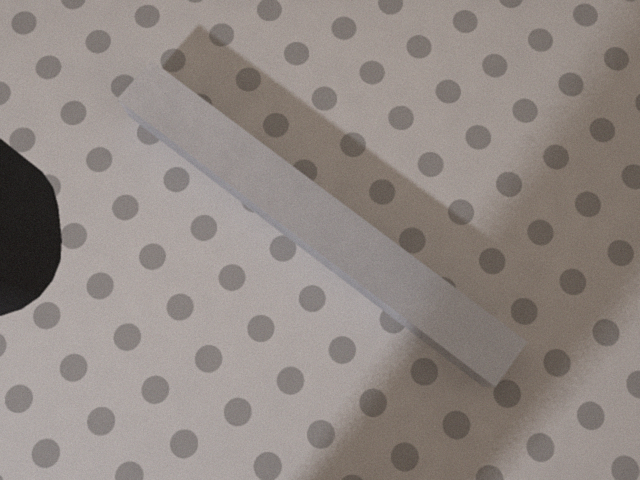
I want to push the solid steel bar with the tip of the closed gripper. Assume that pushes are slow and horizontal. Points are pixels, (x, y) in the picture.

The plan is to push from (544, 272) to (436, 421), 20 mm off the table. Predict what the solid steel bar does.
It slides, and turns clockwise by about 25° (seen from above).
